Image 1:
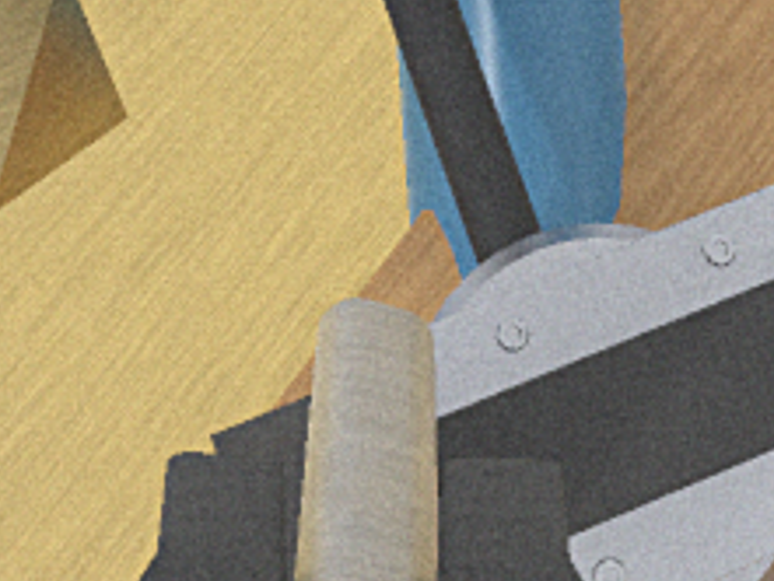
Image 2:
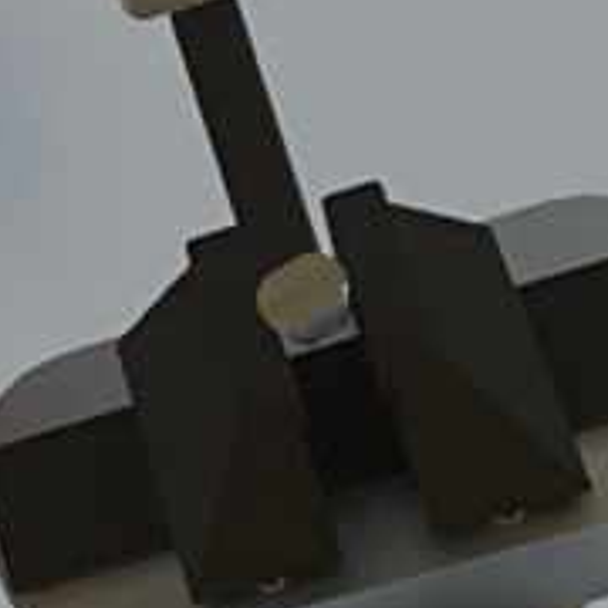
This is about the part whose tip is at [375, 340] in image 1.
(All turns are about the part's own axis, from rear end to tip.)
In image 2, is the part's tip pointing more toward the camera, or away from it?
toward
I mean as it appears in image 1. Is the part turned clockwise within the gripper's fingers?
yes
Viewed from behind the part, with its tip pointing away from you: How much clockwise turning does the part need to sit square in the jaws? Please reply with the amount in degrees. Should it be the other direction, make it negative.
-15
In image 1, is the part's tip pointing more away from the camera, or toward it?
away
